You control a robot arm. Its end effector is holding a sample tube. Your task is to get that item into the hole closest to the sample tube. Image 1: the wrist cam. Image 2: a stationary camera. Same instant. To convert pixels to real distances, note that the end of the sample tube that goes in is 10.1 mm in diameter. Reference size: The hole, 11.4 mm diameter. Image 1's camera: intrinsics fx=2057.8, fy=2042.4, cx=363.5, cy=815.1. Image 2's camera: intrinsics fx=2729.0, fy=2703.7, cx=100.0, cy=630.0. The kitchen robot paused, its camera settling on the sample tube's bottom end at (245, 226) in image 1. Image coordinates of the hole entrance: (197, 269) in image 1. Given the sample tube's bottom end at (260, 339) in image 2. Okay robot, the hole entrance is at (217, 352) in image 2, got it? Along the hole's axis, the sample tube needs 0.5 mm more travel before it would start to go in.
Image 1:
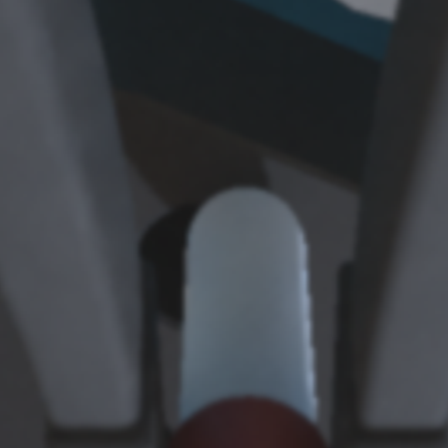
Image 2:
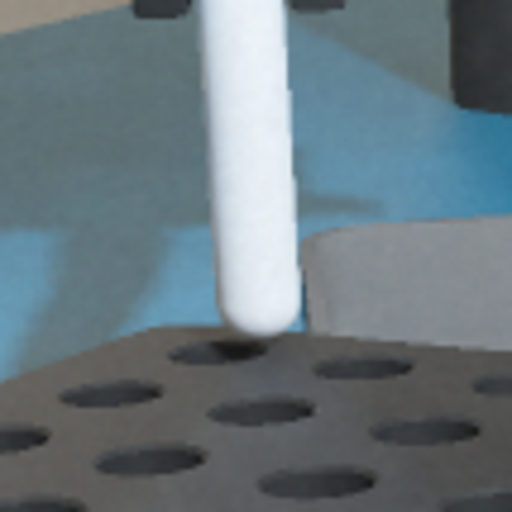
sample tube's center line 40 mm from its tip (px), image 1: (248, 436)
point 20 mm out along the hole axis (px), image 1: (193, 366)
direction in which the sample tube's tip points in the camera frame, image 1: [-0.05, -0.62, 0.79]
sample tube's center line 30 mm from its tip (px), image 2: (245, 92)
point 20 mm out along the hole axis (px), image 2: (206, 188)
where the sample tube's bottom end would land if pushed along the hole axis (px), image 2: (260, 343)
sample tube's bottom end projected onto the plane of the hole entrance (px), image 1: (245, 224)
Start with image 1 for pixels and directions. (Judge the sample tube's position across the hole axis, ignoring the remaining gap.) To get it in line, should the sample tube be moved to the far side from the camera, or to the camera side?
To the far side from the camera, 4.4 mm.
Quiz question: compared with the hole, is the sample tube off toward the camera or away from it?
Toward it
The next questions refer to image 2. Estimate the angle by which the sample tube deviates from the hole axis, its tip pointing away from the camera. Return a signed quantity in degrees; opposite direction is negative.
0
